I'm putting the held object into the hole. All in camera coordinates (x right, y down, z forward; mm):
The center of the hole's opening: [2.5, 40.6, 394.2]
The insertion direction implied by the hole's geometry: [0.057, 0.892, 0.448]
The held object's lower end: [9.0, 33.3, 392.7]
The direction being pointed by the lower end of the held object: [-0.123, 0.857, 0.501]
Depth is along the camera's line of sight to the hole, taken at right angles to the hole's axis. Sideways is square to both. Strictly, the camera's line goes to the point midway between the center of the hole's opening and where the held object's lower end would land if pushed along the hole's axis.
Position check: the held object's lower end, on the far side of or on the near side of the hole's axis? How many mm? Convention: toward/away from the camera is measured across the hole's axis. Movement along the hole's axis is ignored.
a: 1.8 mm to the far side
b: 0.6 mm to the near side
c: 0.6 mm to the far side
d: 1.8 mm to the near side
a
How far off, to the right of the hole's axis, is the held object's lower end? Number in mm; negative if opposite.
6.9
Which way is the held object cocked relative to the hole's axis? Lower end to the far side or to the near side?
far side
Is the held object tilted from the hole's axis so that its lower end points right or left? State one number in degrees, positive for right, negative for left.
-10
